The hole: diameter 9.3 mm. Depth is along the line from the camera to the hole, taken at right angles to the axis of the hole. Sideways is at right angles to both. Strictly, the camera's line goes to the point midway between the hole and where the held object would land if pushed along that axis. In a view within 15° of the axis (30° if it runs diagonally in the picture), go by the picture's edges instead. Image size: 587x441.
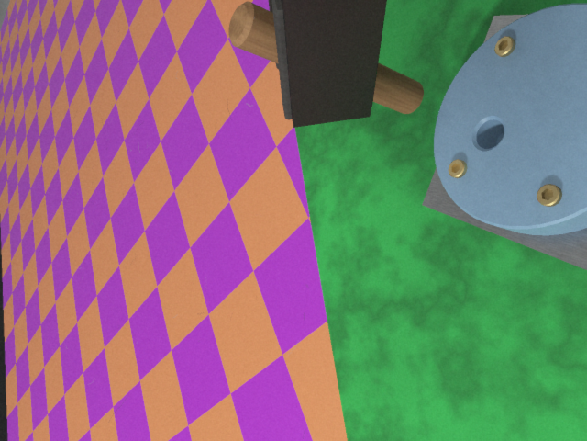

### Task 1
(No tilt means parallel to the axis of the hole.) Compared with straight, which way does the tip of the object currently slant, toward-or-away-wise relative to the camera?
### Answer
Away from the camera

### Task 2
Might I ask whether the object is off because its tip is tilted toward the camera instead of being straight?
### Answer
No

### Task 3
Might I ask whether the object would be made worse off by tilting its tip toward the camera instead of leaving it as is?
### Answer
No

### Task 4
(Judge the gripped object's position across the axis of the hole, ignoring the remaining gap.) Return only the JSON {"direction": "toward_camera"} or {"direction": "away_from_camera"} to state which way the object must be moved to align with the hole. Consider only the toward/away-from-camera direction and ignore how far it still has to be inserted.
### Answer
{"direction": "toward_camera"}

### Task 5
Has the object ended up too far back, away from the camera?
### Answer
Yes

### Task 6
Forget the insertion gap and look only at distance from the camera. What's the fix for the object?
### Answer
Move it toward the camera.
